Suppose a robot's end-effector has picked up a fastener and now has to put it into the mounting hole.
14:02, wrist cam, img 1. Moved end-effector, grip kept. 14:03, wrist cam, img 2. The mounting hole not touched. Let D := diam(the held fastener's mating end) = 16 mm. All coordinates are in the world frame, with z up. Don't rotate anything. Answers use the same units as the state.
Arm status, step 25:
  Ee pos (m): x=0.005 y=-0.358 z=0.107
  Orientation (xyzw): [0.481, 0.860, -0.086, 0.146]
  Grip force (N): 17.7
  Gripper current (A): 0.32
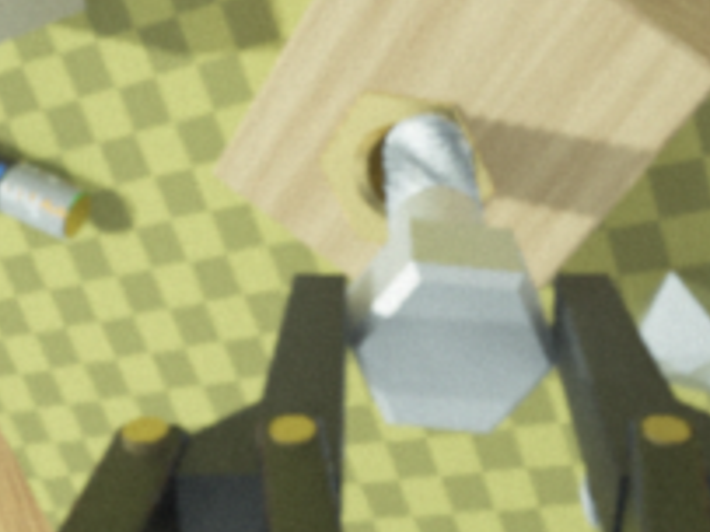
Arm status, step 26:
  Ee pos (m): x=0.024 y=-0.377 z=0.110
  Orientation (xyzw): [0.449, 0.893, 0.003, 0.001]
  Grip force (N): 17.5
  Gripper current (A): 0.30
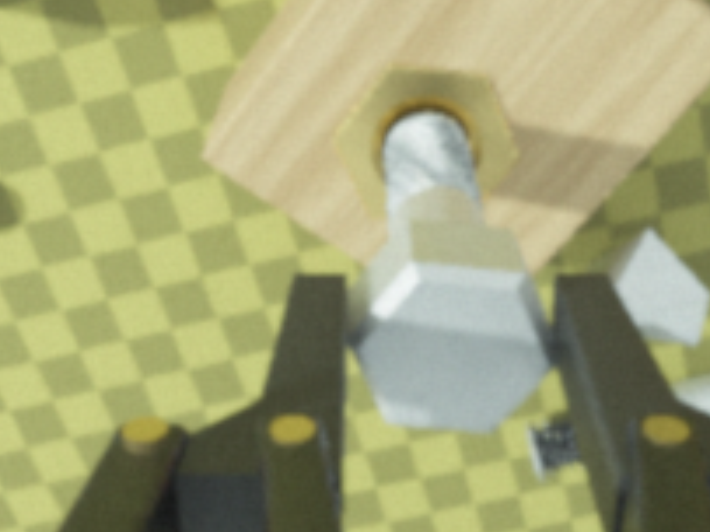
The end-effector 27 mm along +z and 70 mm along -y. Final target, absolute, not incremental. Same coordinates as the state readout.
x=0.024 y=-0.447 z=0.137
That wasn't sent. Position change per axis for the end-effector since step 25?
x=0.019 y=-0.019 z=0.003
